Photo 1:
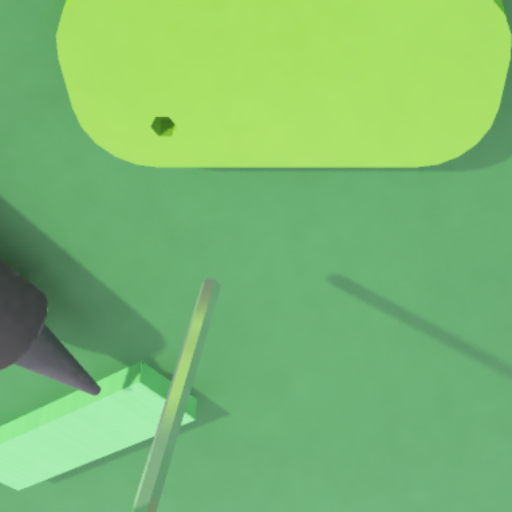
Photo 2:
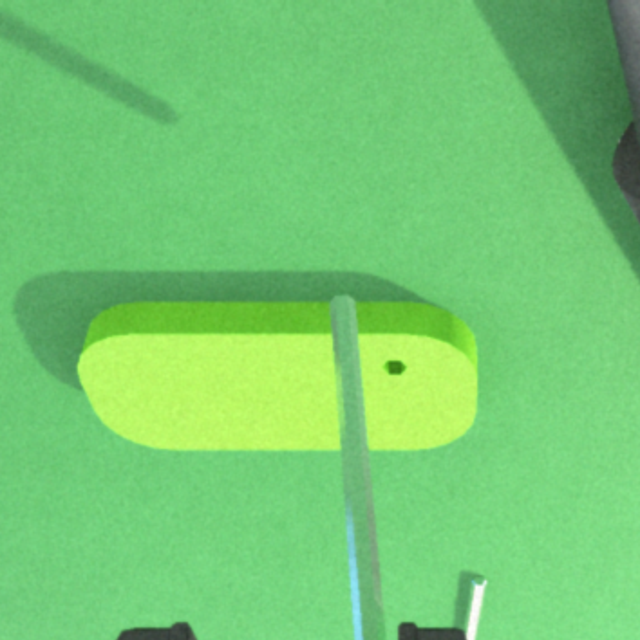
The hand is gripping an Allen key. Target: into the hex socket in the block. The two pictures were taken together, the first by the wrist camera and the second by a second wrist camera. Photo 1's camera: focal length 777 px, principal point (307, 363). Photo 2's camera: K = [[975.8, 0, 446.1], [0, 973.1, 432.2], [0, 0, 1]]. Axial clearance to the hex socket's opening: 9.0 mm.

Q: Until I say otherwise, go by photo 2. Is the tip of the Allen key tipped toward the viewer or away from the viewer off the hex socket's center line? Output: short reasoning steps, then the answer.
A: Tip at (342, 301)
30 mm back along its center line: (360, 520)
If it were straight, that would be at (323, 509)
The difference has a component of 11.9 px away from the viewer
At about 4.91 px/mm, that's 11.9 / 4.91 = 2.4 mm
Its rear end leans asin(2.4 / 30) = 5° that way, so its tip points toward the viewer
=> toward
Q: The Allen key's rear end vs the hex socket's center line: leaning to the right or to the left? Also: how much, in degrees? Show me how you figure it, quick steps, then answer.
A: Tip at (342, 301)
30 mm back along its center line: (360, 520)
If it were straight, that would be at (323, 509)
The difference has a component of 37.0 px to the right
At about 9.51 px/mm, that's 37.0 / 9.51 = 3.9 mm
Its rear end leans asin(3.9 / 30) = 7° that way, so its tip points to the left
=> 7 degrees right
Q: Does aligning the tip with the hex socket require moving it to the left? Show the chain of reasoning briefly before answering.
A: Tip at (342, 301), hex socket at (394, 367)
Gap along the axis ≈ 9.0 mm
Pushed straight in, it lands at (346, 250)
Its miss has a component of 54.9 px to the left
Scale that way ≈ 7.29 px/mm
Offset = 54.9 / 7.29 = 7.5 mm
=> no
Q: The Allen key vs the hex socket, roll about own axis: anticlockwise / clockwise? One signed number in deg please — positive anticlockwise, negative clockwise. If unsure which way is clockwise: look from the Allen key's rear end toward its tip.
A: 0
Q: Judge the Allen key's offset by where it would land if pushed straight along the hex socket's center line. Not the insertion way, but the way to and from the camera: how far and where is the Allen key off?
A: 22.7 mm too close to the camera
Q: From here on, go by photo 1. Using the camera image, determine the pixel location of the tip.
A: (211, 284)
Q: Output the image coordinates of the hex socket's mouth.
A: (163, 126)
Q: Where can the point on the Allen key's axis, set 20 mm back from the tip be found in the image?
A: (183, 378)
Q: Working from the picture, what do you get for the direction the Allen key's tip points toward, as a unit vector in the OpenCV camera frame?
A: [0.12, -0.74, 0.66]
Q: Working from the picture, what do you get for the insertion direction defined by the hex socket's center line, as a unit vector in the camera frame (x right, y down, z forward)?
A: [0.00, -0.81, 0.59]
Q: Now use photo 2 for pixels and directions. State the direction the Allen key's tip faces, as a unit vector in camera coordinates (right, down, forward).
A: [-0.12, -0.85, 0.51]
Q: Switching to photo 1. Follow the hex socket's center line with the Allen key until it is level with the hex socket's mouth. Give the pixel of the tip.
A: (215, 243)
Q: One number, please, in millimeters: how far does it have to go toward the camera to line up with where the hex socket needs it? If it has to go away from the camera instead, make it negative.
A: +21.7 mm
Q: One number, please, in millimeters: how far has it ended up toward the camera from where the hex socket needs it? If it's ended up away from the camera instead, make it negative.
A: -21.7 mm
